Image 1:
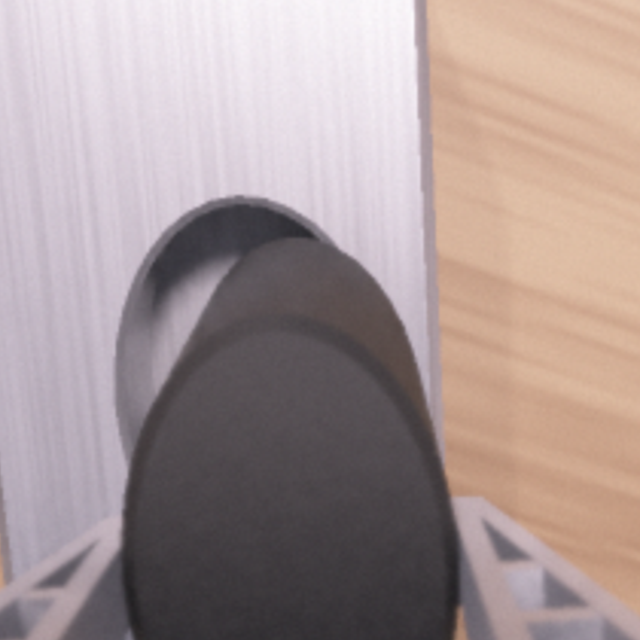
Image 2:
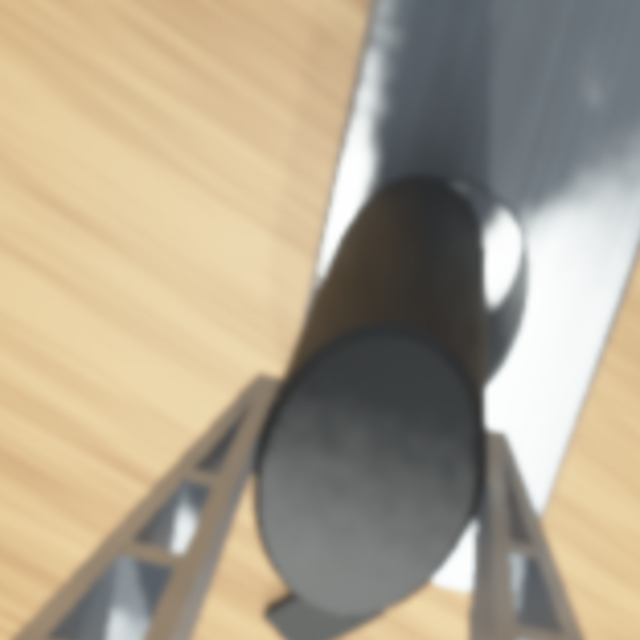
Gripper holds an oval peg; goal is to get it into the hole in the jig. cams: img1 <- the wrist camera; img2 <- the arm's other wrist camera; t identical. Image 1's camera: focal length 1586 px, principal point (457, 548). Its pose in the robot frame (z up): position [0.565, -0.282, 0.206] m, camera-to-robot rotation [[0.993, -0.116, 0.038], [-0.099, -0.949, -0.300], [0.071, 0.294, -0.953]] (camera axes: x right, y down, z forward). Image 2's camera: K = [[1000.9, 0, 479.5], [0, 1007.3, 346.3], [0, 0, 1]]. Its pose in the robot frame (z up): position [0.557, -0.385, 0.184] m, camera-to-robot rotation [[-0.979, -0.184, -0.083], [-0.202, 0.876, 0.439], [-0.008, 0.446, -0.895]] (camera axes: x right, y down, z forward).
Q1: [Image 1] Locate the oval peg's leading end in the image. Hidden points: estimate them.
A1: (306, 422)
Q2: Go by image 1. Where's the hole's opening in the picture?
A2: (253, 401)
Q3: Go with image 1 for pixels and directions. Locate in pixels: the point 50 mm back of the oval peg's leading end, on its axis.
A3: (293, 558)
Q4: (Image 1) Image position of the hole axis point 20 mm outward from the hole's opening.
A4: (243, 443)
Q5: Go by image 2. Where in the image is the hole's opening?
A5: (435, 307)
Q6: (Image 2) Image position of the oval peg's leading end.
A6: (404, 292)
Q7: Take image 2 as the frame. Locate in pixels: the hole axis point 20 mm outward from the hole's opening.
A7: (429, 363)
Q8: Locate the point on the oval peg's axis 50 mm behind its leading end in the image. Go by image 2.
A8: (372, 461)
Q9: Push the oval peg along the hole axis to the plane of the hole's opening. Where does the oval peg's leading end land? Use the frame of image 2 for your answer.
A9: (405, 286)
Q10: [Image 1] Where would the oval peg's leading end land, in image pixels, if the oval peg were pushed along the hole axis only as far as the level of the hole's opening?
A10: (306, 418)
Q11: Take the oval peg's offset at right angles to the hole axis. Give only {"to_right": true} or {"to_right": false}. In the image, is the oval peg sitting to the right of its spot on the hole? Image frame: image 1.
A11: {"to_right": true}
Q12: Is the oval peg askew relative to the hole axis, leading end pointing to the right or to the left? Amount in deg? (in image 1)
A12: 0°
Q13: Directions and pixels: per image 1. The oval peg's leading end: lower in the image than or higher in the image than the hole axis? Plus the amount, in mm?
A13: lower, 2 mm
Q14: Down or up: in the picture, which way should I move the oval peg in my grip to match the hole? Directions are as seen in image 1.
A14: up
